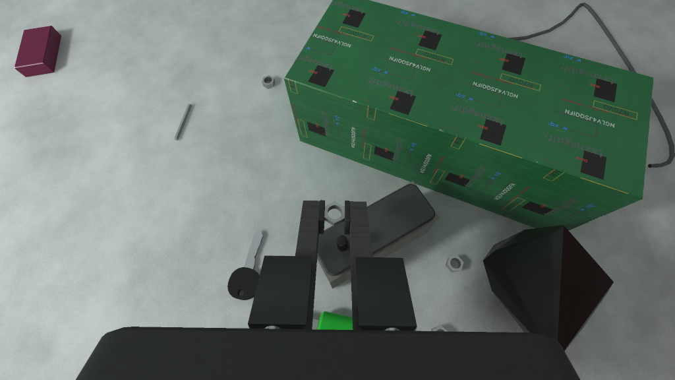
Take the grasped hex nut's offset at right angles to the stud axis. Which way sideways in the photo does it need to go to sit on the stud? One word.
right
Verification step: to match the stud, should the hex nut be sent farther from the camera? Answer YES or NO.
NO
